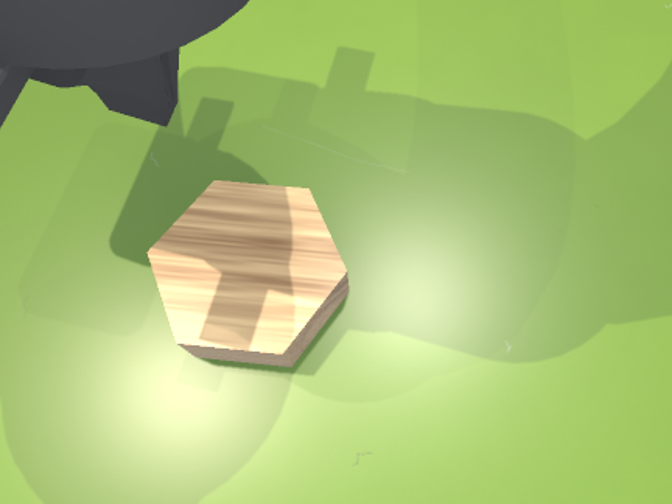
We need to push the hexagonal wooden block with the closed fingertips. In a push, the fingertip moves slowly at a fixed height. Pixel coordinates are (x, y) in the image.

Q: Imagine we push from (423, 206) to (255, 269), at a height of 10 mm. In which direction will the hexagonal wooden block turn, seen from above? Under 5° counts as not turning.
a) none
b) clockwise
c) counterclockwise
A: a
